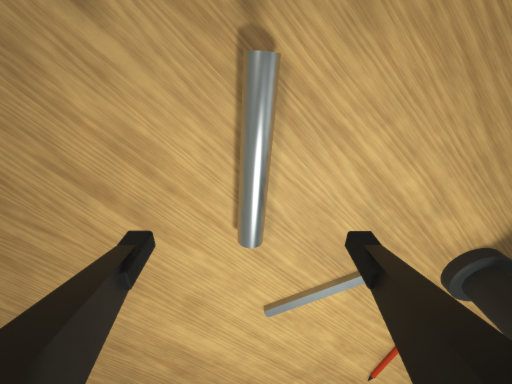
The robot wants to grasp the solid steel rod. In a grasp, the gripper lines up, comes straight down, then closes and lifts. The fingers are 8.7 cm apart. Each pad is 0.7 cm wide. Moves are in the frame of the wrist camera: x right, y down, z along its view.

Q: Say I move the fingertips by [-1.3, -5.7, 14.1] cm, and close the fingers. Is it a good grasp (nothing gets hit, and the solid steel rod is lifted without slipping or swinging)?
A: Yes
